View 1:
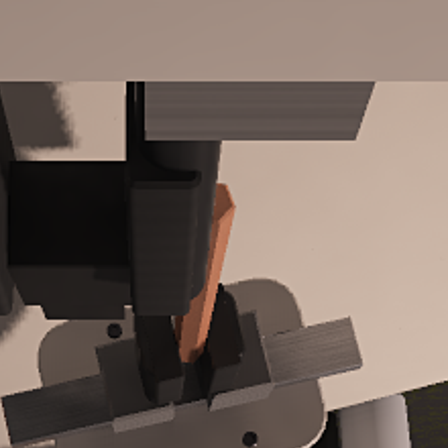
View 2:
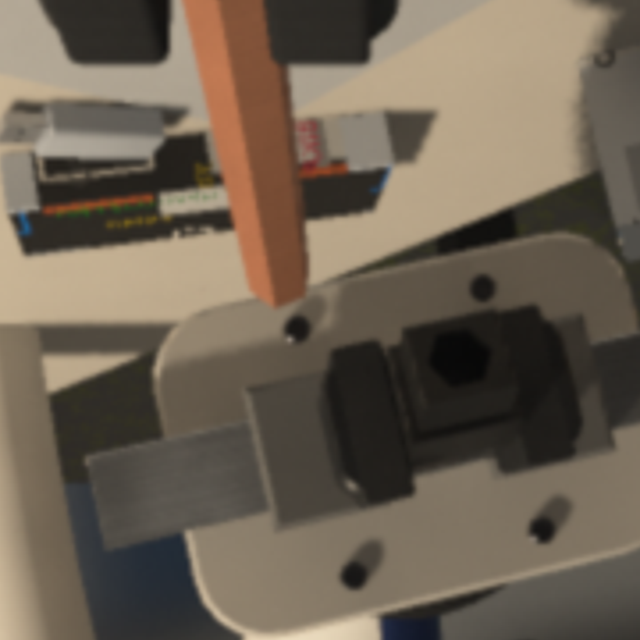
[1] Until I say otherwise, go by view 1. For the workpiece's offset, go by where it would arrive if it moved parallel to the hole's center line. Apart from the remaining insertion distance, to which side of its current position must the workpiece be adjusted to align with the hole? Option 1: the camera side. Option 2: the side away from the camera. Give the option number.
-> 1

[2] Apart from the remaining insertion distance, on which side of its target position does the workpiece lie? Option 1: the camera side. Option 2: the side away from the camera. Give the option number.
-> 2

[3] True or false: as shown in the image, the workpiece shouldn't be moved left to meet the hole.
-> False

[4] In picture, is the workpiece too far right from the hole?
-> Yes
